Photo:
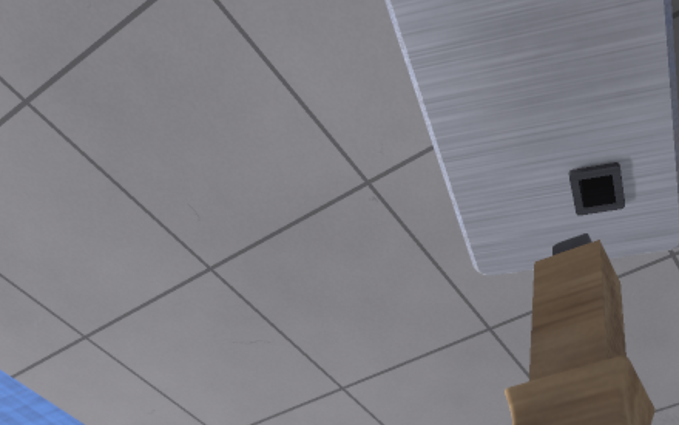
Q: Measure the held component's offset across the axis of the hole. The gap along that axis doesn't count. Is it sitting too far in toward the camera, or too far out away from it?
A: Too far in toward the camera

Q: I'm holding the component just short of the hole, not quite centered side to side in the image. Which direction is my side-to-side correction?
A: Rightward.

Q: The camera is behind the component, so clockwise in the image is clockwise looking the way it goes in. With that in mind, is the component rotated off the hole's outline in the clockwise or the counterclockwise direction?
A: It's rotated off in the counterclockwise direction.

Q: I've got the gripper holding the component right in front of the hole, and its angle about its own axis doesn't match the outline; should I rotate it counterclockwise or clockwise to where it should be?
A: Rotate it 13.0° clockwise.

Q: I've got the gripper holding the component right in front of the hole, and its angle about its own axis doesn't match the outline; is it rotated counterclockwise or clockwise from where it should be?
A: It's rotated 13.0° counterclockwise from where it should be.
